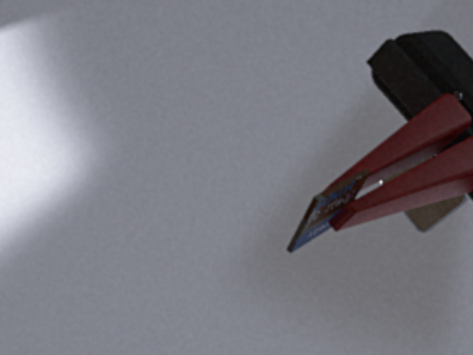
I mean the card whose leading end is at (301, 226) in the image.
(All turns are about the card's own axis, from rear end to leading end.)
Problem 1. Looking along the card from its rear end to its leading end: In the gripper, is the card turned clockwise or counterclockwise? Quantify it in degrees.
Clockwise, 13°
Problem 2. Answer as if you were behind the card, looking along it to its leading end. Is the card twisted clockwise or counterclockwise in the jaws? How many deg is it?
Clockwise, 13°
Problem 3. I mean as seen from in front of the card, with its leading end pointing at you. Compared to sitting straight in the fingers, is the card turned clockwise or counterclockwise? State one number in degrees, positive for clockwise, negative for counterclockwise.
-13
